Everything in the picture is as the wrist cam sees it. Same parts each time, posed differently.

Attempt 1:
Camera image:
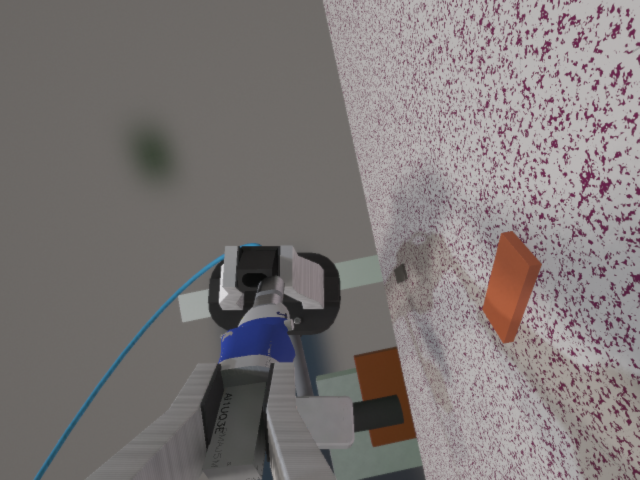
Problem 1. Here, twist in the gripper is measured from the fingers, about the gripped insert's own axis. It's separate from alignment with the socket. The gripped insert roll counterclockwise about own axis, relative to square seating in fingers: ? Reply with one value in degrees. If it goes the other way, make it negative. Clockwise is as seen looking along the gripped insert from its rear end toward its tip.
13
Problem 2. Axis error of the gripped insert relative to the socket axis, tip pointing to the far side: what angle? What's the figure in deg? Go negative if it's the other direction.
-5
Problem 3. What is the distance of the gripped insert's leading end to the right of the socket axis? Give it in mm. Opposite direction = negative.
8.9
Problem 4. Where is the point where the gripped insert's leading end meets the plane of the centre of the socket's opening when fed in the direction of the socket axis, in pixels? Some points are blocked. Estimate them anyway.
(272, 280)

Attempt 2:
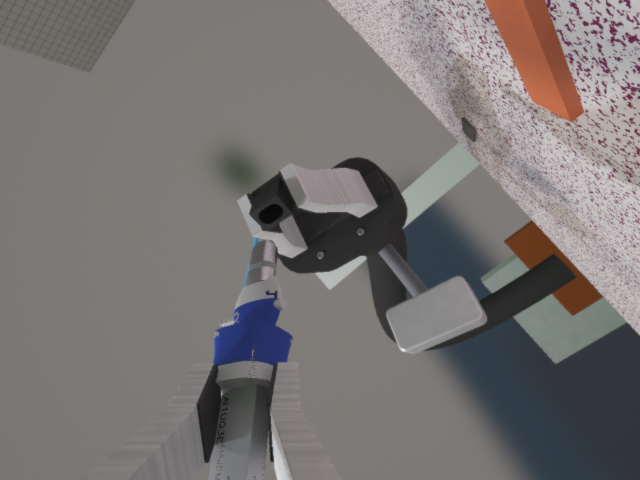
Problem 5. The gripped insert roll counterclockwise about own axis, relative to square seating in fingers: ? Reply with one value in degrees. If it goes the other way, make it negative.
30
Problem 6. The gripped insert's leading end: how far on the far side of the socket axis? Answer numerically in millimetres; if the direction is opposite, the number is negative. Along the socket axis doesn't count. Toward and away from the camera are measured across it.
6.5
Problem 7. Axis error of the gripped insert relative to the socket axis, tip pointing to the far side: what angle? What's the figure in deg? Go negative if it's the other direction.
-18
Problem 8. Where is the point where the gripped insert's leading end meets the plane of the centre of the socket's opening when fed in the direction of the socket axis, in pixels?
(269, 224)

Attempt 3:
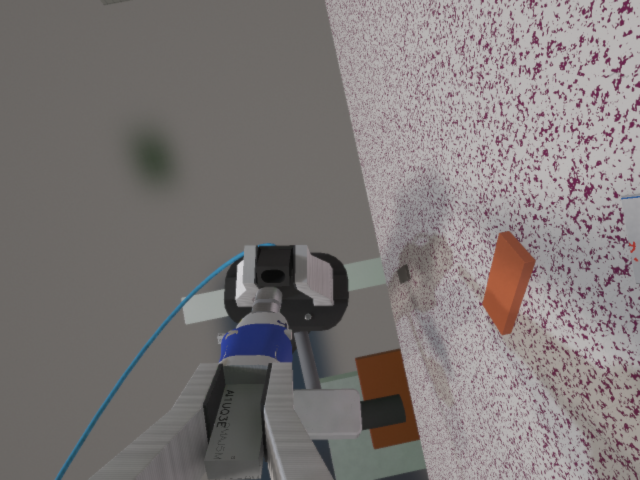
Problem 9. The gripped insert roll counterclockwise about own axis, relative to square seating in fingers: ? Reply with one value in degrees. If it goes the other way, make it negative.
0
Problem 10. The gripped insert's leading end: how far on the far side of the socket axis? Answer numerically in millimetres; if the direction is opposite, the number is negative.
0.0
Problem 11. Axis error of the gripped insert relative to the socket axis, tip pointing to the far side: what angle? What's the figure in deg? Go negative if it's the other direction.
0
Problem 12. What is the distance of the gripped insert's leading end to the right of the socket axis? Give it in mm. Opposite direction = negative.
0.0
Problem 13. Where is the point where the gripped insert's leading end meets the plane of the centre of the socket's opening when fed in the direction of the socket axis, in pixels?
(273, 276)

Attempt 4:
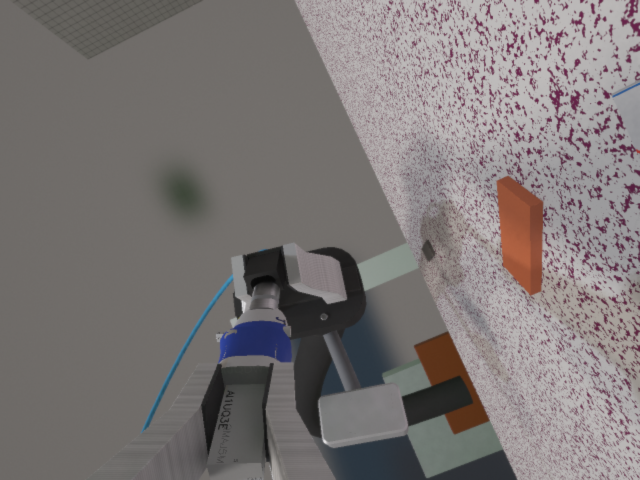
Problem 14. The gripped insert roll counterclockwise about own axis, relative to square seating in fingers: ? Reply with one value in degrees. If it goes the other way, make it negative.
0
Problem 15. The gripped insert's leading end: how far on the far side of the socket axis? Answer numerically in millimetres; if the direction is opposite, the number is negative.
0.2
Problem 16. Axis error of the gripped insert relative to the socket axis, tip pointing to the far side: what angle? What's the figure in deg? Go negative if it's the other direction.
-2
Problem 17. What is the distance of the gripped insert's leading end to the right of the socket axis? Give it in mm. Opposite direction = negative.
2.5
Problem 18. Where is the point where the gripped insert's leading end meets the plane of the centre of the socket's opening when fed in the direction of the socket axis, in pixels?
(268, 284)

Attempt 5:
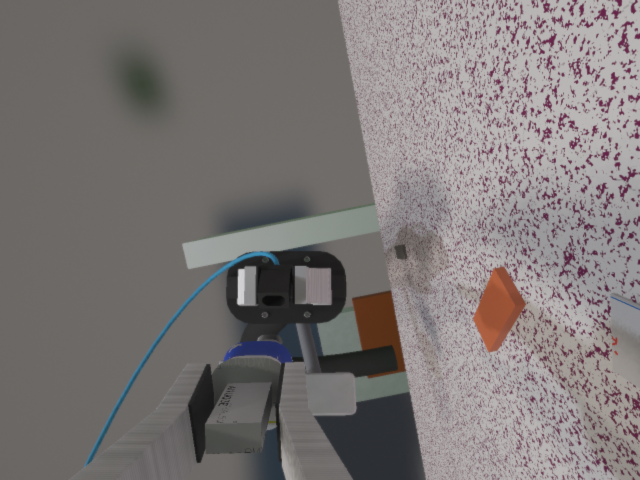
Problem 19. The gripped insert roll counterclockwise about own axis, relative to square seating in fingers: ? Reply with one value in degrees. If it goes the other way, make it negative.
0
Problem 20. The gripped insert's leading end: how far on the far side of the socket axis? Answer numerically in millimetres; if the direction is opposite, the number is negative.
5.8
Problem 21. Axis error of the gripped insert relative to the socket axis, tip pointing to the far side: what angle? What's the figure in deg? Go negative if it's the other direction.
35
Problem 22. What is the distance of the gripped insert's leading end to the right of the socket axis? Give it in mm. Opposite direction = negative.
1.1
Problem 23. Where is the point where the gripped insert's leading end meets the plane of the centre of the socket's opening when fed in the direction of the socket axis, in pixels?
(274, 307)
